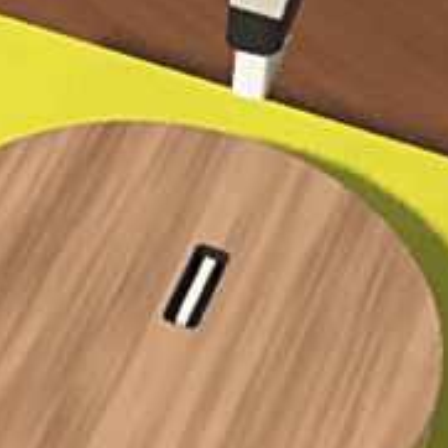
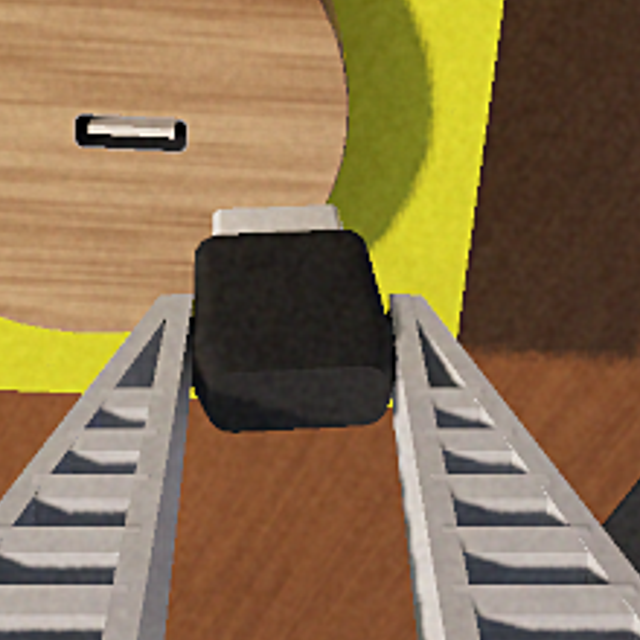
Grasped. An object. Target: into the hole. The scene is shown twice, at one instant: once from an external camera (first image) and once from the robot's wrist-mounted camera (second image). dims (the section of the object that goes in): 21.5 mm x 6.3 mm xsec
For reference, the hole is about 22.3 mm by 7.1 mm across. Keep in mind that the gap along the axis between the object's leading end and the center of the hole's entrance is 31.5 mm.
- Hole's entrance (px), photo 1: (196, 285)
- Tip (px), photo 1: (260, 66)
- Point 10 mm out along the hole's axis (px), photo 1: (203, 248)
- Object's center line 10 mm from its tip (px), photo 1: (265, 24)
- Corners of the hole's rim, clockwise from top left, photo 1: (198, 241), (232, 253), (195, 331), (160, 319)
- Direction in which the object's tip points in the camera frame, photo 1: [-0.07, 0.83, 0.55]
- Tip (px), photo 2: (276, 222)
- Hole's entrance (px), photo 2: (130, 133)
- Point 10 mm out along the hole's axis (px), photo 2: (123, 157)
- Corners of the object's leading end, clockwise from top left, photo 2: (213, 208), (338, 203), (338, 236), (214, 241)
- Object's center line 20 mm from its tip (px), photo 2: (284, 287)
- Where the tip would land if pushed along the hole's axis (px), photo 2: (278, 136)
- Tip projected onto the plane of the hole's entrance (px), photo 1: (239, 185)
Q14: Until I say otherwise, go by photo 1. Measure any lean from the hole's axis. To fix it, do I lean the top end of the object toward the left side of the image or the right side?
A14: Right side
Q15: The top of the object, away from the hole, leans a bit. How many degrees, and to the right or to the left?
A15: 3° to the left
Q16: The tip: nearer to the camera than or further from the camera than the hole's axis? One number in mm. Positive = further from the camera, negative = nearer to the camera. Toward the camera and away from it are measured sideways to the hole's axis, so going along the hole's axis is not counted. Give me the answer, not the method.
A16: 29.3
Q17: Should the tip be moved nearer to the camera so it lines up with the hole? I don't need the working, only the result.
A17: Yes
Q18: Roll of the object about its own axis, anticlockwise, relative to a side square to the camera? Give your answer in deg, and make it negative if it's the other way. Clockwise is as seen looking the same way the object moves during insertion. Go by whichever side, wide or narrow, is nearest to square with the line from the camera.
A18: -10
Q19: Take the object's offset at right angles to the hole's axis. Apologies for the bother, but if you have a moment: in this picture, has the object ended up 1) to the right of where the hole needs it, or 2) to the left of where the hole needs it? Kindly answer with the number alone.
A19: 1
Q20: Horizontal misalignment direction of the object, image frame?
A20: right
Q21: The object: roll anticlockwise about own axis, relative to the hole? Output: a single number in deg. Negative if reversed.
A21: 3
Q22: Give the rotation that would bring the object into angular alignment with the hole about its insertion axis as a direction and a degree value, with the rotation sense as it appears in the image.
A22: clockwise 3 deg
